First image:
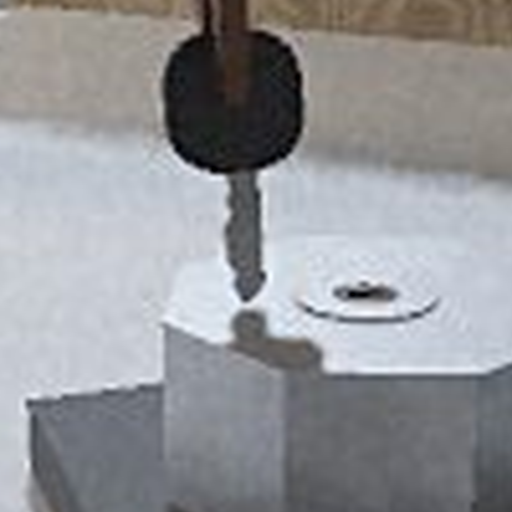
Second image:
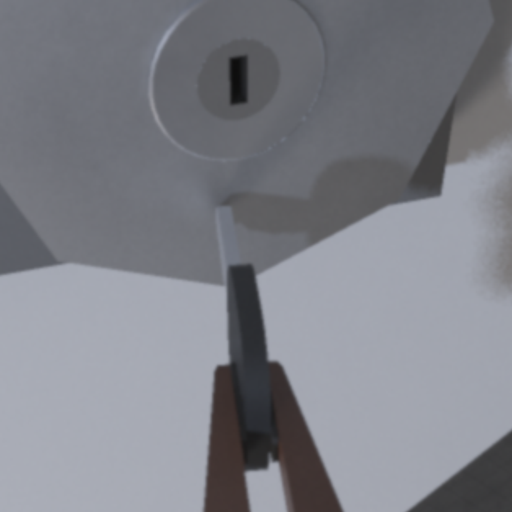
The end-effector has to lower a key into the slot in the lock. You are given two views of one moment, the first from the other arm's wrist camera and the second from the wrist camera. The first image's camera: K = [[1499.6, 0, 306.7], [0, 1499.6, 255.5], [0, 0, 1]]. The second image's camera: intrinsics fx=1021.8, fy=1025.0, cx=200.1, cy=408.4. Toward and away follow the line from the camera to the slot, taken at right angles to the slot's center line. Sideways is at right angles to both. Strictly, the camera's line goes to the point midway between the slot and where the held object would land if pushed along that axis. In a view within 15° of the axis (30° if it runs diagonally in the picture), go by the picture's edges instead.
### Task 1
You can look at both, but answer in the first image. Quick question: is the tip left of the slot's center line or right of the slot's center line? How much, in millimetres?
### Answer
Left, 22.9 mm

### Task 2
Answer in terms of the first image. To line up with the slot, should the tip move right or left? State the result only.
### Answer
Right

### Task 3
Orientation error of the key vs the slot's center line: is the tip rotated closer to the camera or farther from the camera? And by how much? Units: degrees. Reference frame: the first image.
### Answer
Closer, 9°

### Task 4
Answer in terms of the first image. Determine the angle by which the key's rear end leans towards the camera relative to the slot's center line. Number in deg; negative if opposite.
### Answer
-9

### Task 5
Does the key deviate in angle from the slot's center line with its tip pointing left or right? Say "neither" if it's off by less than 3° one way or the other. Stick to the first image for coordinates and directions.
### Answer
Right

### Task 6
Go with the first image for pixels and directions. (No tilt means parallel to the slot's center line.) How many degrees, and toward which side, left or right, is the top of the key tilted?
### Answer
4 degrees, left

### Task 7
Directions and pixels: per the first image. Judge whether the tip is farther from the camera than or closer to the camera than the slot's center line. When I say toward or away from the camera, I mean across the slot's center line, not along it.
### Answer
Closer

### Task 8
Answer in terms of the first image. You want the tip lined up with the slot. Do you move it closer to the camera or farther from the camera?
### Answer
Farther

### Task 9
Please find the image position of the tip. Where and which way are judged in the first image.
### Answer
(246, 300)

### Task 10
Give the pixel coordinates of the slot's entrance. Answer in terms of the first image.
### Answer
(366, 293)

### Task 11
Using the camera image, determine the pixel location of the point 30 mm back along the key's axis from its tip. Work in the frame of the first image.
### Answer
(236, 143)

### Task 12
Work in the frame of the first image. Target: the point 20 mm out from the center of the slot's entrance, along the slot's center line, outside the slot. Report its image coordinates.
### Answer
(368, 194)

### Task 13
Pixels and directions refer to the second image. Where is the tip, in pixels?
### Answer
(222, 214)

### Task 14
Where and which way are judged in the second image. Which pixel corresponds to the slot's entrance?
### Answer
(238, 80)

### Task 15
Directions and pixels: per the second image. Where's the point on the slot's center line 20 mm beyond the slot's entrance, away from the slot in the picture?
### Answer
(277, 146)

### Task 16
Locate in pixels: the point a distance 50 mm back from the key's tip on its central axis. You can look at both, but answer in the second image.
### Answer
(257, 429)

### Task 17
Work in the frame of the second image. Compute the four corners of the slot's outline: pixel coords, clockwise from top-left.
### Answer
(229, 57), (247, 54), (248, 102), (229, 105)

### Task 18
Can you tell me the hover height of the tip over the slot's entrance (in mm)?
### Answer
0.4 mm

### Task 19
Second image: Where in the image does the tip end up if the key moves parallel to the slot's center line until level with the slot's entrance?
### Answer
(222, 212)

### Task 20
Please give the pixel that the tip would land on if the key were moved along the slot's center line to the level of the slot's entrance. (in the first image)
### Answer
(246, 302)
